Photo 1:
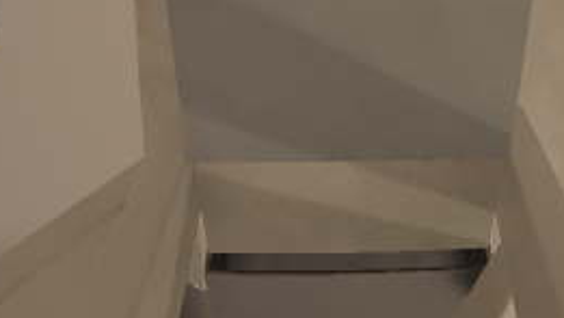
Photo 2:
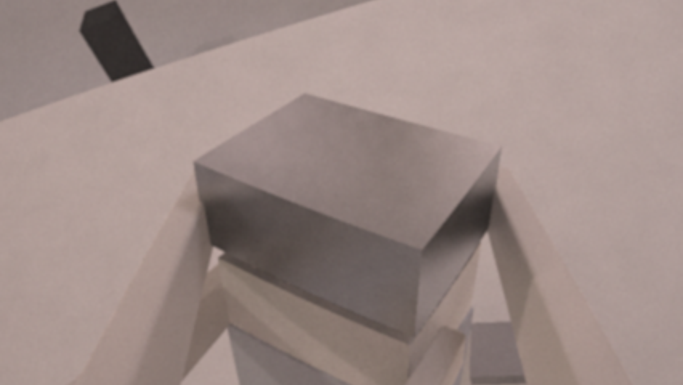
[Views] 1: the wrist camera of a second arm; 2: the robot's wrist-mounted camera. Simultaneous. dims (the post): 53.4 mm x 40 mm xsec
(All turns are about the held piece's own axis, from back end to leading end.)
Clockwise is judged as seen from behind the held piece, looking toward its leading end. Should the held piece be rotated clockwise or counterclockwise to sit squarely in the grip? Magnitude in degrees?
32 deg counterclockwise
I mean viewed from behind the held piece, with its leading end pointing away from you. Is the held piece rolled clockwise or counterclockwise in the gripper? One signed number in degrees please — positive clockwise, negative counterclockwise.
32
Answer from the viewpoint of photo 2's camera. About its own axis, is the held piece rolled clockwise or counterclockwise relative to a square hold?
Clockwise
